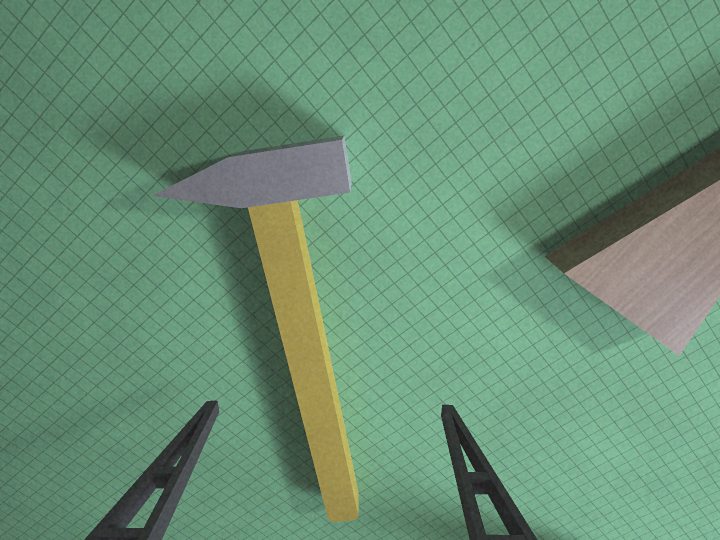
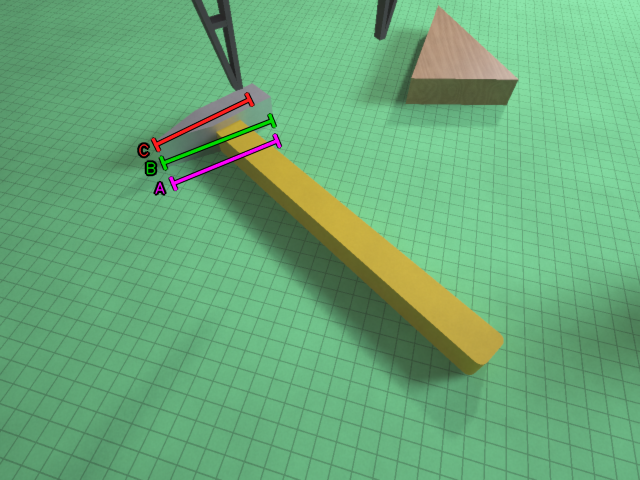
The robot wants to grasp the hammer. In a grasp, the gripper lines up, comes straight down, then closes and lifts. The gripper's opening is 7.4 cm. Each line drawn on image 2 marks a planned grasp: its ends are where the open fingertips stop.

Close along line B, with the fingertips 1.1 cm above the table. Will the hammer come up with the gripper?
Yes
